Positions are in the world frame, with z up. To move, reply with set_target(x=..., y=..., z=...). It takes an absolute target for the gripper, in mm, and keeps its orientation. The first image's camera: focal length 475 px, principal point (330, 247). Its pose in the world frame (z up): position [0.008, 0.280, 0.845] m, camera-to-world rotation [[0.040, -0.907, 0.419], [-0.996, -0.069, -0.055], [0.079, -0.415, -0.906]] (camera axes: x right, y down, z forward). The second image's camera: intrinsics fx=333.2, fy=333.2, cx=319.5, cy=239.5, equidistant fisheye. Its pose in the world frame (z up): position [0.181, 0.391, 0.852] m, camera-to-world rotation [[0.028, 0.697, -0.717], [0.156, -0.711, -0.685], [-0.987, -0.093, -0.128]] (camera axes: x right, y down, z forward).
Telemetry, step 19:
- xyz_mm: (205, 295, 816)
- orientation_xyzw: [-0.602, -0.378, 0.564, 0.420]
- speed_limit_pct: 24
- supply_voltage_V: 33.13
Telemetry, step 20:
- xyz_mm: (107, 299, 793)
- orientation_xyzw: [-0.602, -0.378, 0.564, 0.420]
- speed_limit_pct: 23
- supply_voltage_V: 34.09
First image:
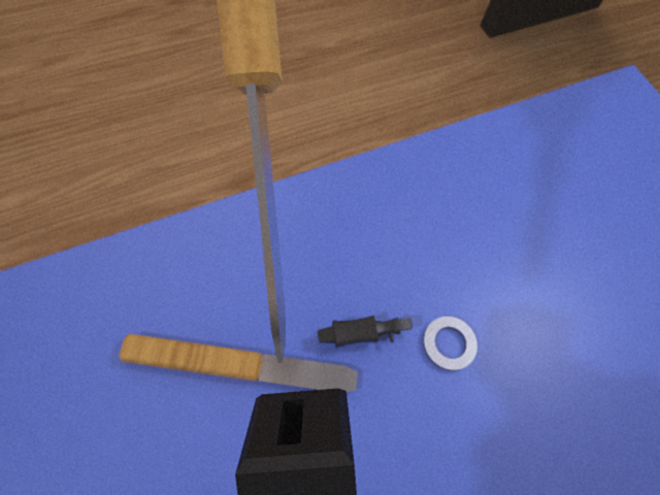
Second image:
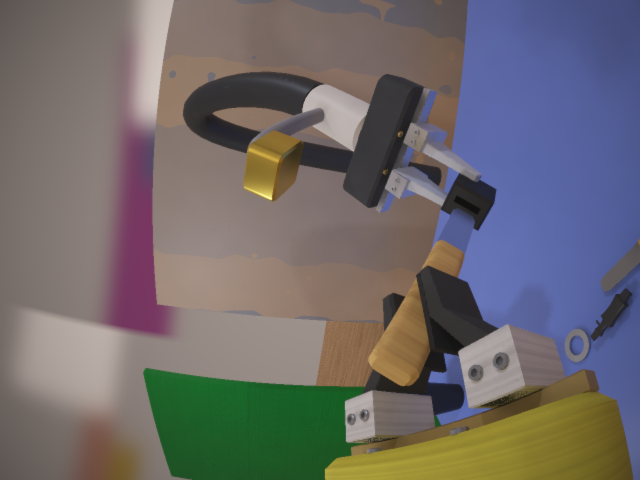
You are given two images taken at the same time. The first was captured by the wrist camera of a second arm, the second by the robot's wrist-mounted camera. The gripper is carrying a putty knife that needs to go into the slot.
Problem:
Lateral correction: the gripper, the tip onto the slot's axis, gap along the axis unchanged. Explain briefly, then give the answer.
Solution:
Now at (107, 299, 793)
Move by (0, -1, 1)
x: 107 + 0 = 107
y: 299 - 1 = 298
z: 793 + 1 = 794
So: set_target(x=107, y=298, z=794)

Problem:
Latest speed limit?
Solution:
23%

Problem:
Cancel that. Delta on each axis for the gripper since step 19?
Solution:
(-98, 4, -23)
